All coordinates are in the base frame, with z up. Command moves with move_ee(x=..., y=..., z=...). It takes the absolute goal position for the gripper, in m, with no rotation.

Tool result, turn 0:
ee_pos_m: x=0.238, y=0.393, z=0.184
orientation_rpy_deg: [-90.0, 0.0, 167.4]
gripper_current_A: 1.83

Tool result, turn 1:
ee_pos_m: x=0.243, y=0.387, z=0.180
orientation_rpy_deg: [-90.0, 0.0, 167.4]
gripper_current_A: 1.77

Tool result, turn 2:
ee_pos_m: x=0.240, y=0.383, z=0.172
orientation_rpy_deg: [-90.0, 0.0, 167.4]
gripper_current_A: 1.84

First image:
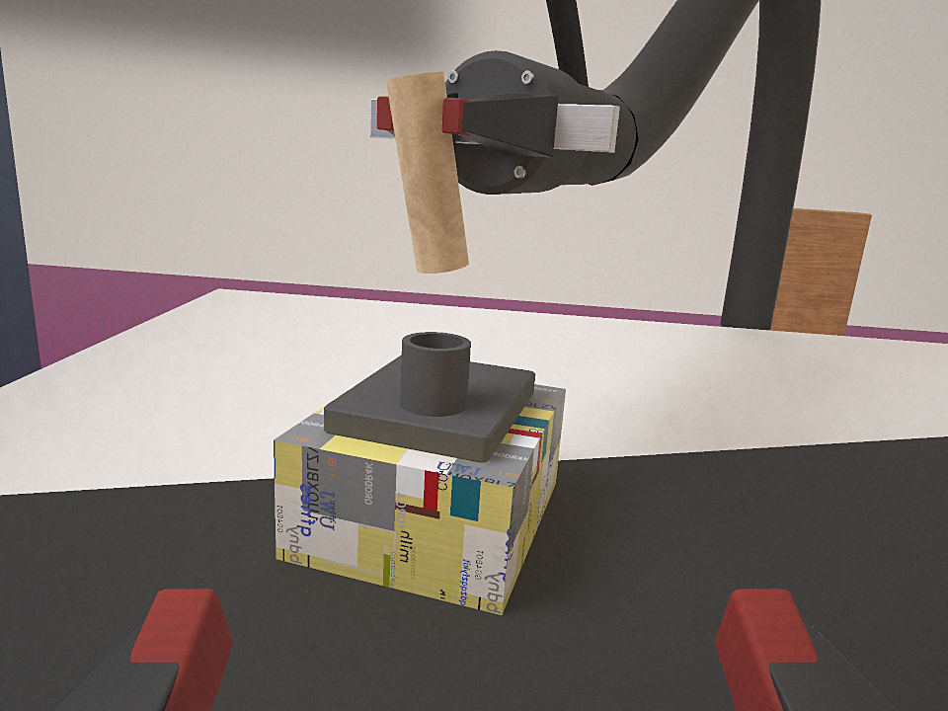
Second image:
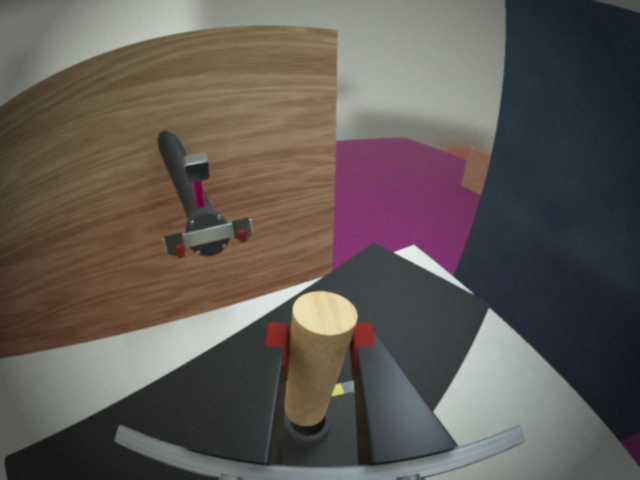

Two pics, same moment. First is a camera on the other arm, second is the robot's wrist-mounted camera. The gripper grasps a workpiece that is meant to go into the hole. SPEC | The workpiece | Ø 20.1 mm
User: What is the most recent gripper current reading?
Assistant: 1.84 A

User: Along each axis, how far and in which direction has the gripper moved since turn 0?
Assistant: x=0.002, y=-0.010, z=-0.012

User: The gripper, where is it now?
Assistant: x=0.240, y=0.383, z=0.172
